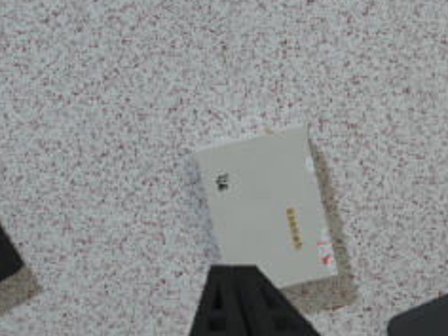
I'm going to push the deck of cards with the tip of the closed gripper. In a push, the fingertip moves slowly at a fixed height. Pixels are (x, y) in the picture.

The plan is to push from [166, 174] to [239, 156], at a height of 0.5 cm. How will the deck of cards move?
It slides, and turns clockwise by about 25° (seen from above).
